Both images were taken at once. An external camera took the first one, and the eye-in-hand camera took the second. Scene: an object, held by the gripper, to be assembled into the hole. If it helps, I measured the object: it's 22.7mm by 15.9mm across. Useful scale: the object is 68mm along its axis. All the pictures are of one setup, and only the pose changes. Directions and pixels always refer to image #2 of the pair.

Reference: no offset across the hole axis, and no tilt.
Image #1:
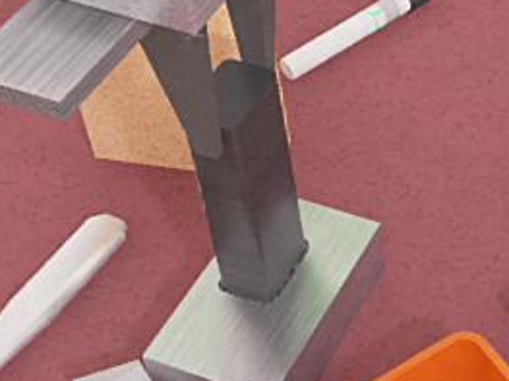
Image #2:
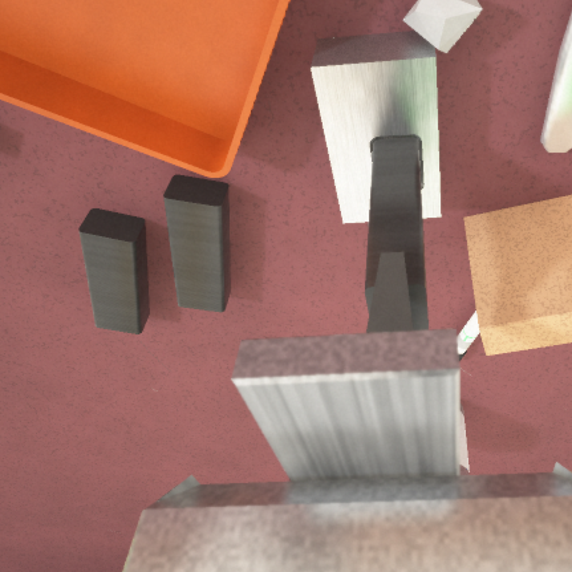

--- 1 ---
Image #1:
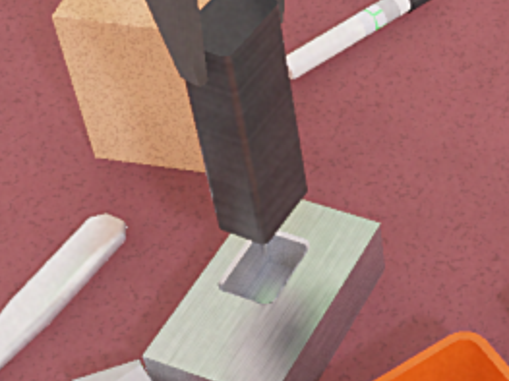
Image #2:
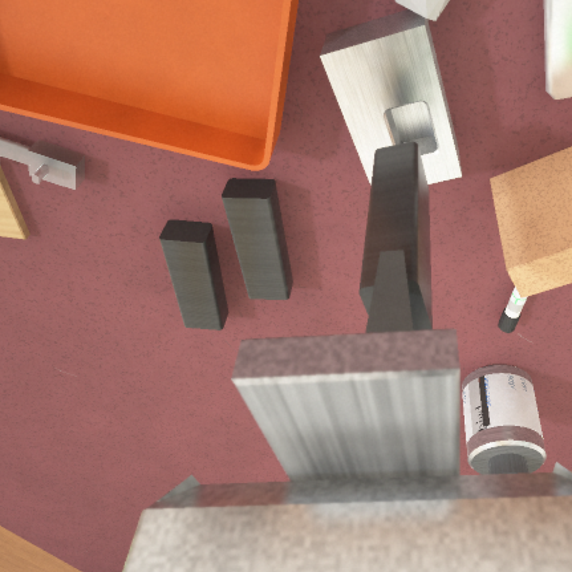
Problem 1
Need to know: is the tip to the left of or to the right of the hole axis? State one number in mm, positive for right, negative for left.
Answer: -3.6
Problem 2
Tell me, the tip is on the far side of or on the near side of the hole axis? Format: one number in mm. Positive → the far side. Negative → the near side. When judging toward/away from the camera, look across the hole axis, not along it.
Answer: 0.9
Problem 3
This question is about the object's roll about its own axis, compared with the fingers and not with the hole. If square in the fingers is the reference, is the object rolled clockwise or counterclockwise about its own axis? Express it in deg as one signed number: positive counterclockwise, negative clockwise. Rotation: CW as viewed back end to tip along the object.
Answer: 9
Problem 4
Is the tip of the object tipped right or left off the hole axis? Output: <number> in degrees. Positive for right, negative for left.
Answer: 0
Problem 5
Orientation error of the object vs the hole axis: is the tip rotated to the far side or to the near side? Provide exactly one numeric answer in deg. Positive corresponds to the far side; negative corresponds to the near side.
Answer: 0
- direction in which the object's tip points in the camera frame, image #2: [0.03, -0.69, 0.72]
